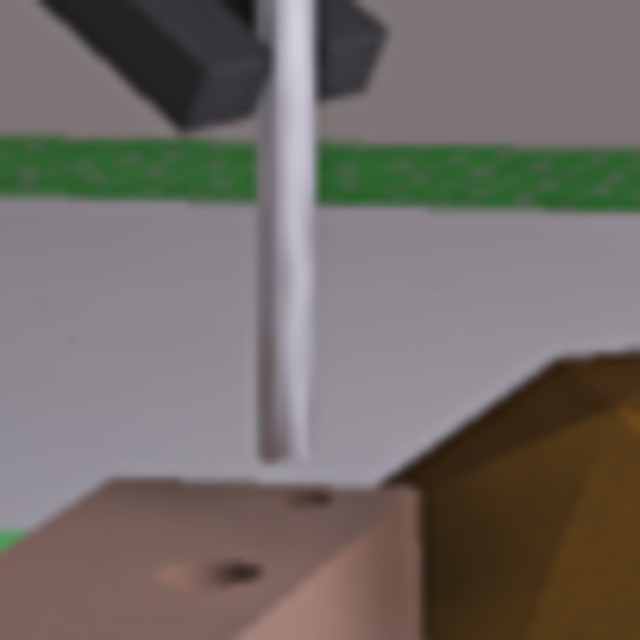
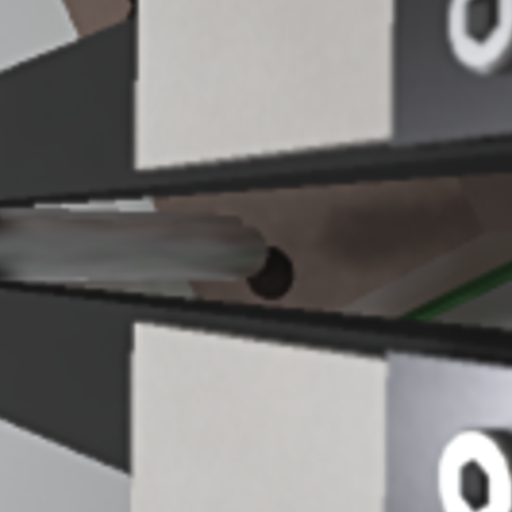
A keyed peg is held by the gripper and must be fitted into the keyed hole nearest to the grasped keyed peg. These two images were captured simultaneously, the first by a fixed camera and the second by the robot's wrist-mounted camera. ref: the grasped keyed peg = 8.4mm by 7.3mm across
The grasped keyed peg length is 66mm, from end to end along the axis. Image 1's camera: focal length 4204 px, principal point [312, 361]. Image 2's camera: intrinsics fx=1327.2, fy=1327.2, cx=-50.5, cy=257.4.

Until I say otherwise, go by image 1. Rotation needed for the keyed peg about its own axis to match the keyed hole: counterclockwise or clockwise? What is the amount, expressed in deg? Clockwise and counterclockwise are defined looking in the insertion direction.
counterclockwise, 7.9°

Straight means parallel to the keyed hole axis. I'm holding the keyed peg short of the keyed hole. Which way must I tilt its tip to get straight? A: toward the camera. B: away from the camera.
A

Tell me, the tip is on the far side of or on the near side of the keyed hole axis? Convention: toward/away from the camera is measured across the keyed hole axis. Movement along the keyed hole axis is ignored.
near side

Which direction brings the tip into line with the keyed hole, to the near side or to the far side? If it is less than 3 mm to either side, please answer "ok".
ok

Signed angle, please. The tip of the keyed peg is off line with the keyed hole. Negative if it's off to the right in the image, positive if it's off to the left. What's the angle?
1.7°
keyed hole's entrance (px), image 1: [305, 499]
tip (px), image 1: [284, 452]
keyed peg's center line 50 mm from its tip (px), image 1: [285, 69]
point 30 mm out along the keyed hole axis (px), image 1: [298, 269]
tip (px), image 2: [244, 251]
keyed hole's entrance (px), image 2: [269, 273]
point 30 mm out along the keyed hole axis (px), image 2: [144, 286]
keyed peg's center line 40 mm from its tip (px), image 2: [36, 249]
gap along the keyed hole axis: 6.8 mm
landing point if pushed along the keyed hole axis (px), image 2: [270, 249]
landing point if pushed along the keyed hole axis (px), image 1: [286, 504]

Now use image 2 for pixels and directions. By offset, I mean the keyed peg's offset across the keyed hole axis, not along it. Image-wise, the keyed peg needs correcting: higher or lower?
Lower
